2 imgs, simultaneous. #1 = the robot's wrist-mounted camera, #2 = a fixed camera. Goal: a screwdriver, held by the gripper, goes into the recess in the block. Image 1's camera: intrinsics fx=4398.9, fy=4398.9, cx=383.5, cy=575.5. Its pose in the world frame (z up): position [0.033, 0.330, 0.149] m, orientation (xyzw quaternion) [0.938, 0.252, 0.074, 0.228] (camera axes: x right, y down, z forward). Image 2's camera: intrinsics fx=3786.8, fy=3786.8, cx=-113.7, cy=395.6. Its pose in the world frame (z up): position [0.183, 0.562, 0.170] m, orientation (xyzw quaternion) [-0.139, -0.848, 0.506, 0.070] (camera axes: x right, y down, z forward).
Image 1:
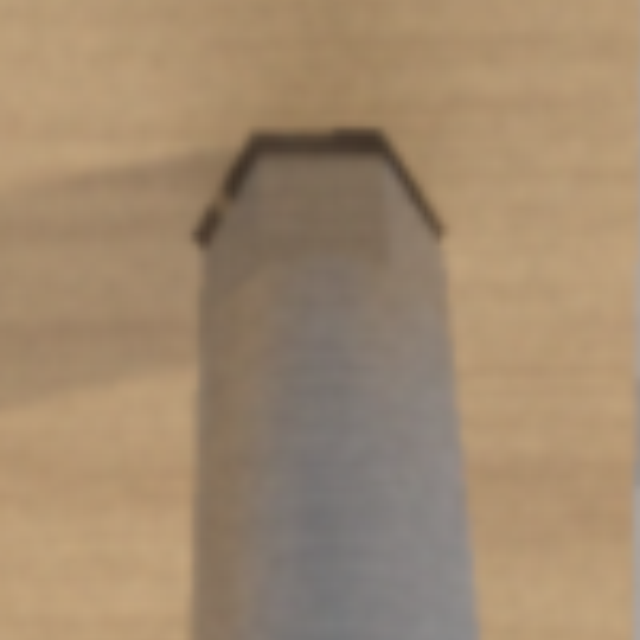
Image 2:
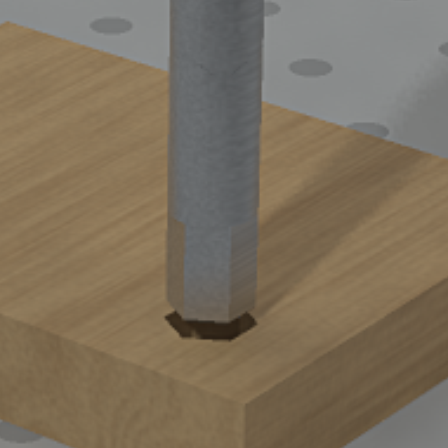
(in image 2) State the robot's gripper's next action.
It's lined up and straight, so guide it straight in.
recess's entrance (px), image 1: [318, 233]
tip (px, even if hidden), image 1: [322, 249]
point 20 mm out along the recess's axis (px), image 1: [326, 497]
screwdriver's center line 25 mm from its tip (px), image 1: [333, 597]
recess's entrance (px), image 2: [211, 320]
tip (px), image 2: [210, 307]
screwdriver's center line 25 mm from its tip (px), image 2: [216, 53]
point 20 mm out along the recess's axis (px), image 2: [215, 119]
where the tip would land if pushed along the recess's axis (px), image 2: [210, 321]
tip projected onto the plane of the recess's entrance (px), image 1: [322, 232]
